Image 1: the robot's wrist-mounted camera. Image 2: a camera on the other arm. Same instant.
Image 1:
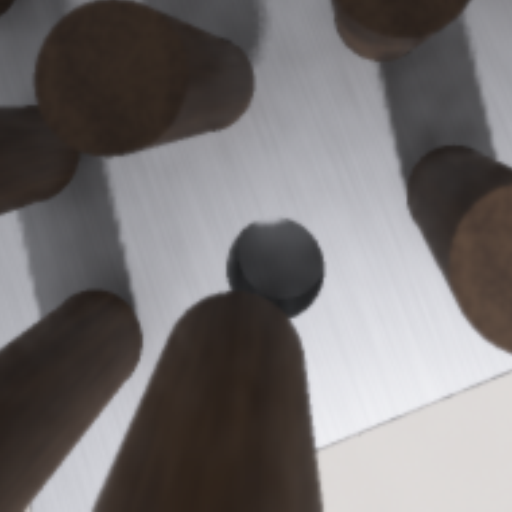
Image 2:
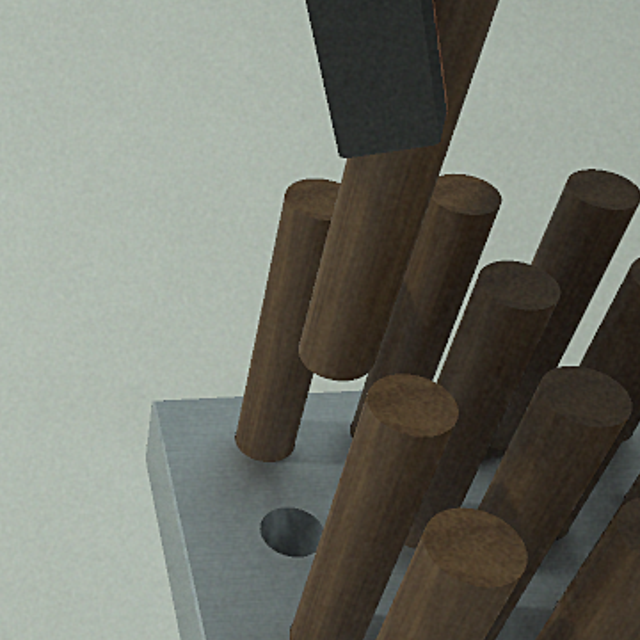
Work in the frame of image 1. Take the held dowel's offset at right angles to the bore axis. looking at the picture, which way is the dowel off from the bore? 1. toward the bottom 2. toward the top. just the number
1
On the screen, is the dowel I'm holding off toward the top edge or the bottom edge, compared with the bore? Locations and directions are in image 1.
bottom
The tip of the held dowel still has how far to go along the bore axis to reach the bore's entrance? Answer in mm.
41.4 mm
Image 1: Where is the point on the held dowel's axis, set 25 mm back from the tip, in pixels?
(217, 478)
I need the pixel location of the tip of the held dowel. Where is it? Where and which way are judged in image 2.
(336, 353)
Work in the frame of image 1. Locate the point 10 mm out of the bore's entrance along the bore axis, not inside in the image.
(269, 283)
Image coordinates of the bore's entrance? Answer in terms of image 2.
(292, 531)
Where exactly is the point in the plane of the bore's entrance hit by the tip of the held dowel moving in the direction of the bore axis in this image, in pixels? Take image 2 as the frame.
(286, 528)
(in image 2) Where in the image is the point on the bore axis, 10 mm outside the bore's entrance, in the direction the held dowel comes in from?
(303, 495)
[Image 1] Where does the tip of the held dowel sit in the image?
(233, 367)
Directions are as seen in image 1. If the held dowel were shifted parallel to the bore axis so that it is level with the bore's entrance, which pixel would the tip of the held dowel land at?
(271, 278)
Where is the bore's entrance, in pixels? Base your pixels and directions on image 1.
(275, 268)
